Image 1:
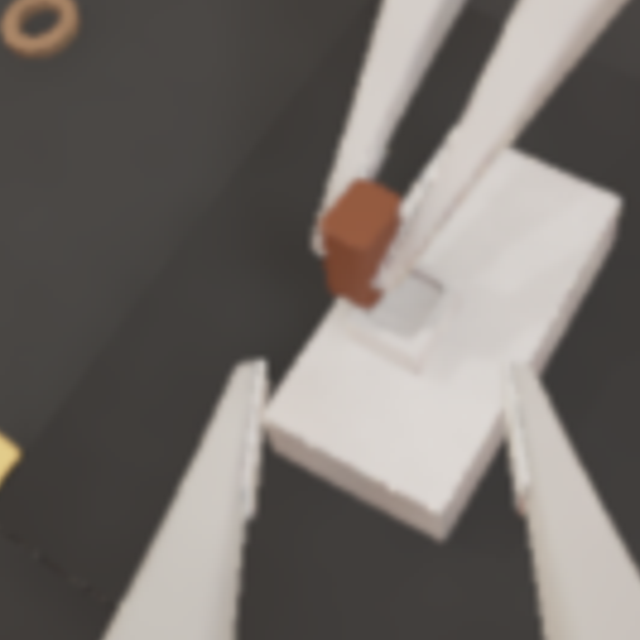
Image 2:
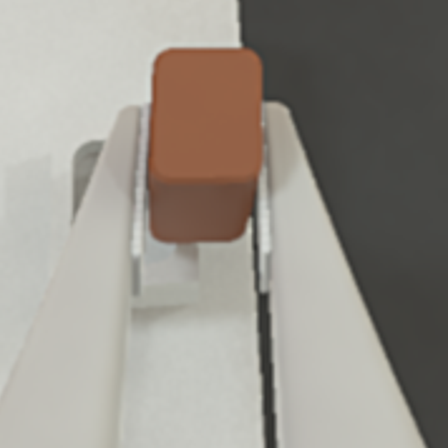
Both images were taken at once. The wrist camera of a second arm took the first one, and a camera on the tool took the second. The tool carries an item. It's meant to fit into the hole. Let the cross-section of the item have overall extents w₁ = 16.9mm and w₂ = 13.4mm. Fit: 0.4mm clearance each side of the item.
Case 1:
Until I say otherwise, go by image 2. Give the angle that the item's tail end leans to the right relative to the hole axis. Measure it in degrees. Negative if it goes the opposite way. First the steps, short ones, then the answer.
Tip at (198, 181)
20 mm back along its center line: (204, 135)
If it were straight, that would be at (202, 127)
The difference has a component of 1.5 px to the right
At about 8.0 px/mm, that's 1.5 / 8.0 = 0.2 mm
Its tail end leans asin(0.2 / 20) = 1° that way, so its tip points to the left
=> 1
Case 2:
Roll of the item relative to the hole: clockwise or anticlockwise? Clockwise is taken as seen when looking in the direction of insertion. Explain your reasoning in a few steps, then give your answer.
Across its tip, its midline runs from (153, 182) to (243, 181)
Matched to the hole, that would run from (153, 184) to (243, 178)
So it's rolled about 3° clockwise
=> Clockwise
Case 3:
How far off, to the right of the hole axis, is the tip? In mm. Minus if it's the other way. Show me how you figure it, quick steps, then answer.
Tip at (198, 181), hole at (123, 200)
Gap along the axis ≈ 4.3 mm
Pushed straight in, it lands at (197, 191)
Its miss has a component of 73.9 px to the right
Scale that way ≈ 7.25 px/mm
Offset = 73.9 / 7.25 = 10.2 mm
=> 10.2
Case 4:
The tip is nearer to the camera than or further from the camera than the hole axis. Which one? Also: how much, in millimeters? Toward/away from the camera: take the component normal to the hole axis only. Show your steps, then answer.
Image 2: tip at (198, 181), hole at (123, 200)
Image 1: tip at (366, 277), hole at (405, 301)
Let g be the gap along the axis, d the offset away from image 2's camera, and s the offset to the right in image 2
s ≈ 10.2 mm
In image 2 it looks 1.4 mm out along the axis: 0.32 g + 0.94 d - 0.07 s = 1.4
In image 1 it looks 6.8 mm out along the axis: 0.45 g - 0.72 d + 0.53 s = 6.8
Solving: g = 4.3 mm, d = 0.8 mm
=> 0.8 mm further
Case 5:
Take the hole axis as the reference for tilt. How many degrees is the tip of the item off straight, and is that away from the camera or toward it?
3°, away from the camera
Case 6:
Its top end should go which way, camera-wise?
Away from the camera.
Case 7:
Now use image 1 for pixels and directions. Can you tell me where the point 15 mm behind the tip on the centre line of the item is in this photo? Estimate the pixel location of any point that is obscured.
(363, 244)
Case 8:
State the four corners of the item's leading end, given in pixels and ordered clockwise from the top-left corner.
(364, 242), (405, 265), (369, 312), (327, 288)
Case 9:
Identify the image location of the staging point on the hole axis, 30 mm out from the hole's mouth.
(399, 241)
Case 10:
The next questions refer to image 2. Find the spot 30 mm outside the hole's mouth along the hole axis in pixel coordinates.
(119, 118)
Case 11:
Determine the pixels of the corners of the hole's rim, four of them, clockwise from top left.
(72, 141), (174, 135), (177, 261), (70, 268)
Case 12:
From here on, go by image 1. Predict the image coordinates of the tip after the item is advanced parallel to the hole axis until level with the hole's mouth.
(368, 285)
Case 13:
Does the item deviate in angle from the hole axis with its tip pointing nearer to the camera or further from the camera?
Nearer
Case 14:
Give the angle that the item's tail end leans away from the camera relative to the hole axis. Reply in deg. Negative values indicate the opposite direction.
3
